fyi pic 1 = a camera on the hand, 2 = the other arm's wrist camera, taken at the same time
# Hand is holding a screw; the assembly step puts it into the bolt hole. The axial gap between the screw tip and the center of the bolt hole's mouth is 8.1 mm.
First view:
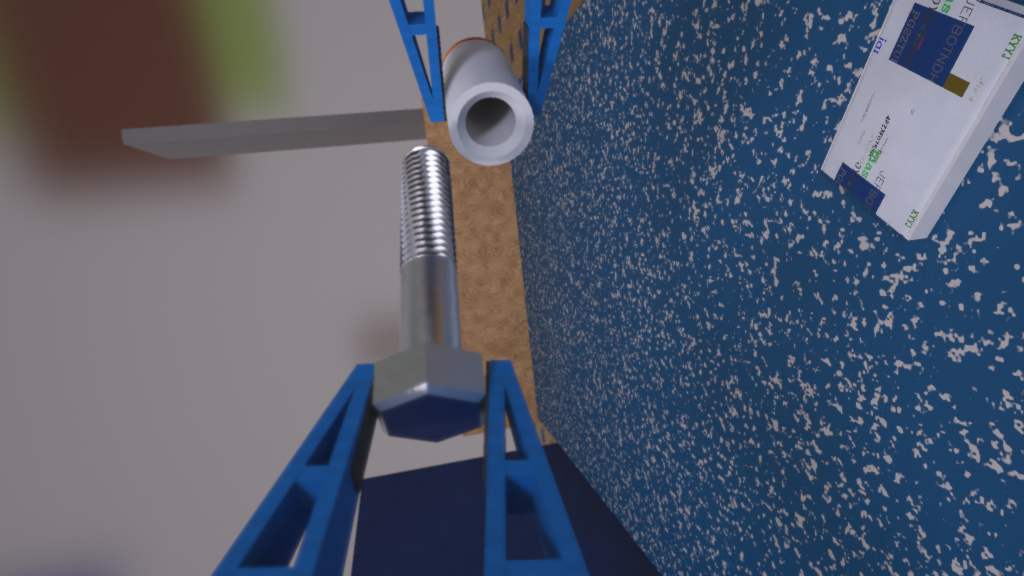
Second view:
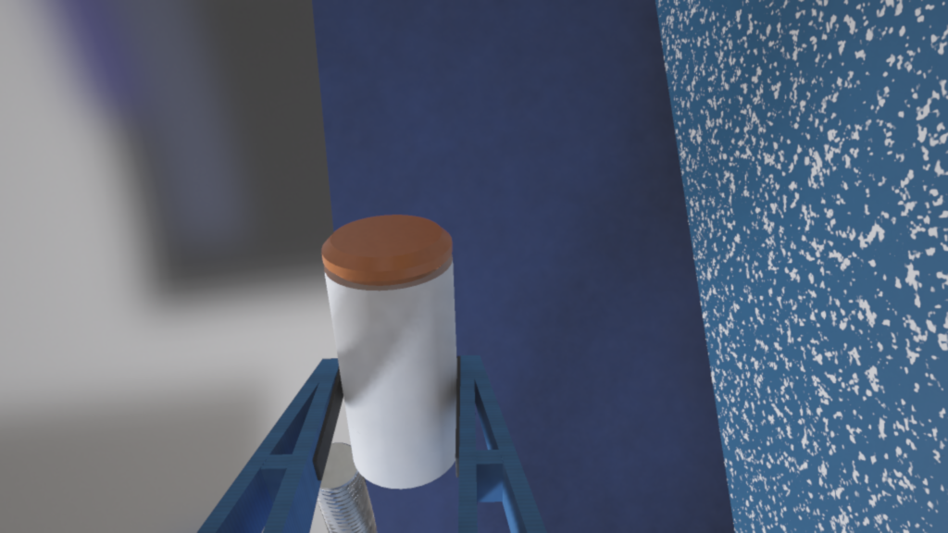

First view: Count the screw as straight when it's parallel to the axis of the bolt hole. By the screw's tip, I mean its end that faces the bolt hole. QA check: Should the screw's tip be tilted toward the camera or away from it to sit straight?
The tip should be tilted 15° away from the camera.
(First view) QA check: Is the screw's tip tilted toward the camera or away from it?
The tip is tilted 15° toward the camera.
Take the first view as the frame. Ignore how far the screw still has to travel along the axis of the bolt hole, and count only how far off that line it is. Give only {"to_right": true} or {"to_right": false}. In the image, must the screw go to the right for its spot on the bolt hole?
{"to_right": true}
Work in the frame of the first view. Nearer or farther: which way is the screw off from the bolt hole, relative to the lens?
Farther
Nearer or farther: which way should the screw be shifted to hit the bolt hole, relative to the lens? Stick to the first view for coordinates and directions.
Nearer
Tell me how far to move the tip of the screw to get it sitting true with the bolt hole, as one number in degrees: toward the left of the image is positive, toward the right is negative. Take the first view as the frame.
3°
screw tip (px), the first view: [426, 163]
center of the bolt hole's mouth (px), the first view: [491, 125]
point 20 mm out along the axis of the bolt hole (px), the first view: [503, 164]
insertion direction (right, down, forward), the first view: [-0.14, -0.58, 0.80]
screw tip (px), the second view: [334, 464]
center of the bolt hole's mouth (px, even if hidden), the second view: [406, 446]
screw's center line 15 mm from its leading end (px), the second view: [345, 502]
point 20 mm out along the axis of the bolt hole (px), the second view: [414, 525]
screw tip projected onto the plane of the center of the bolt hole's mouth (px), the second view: [328, 431]
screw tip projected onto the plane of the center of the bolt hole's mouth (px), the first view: [425, 148]
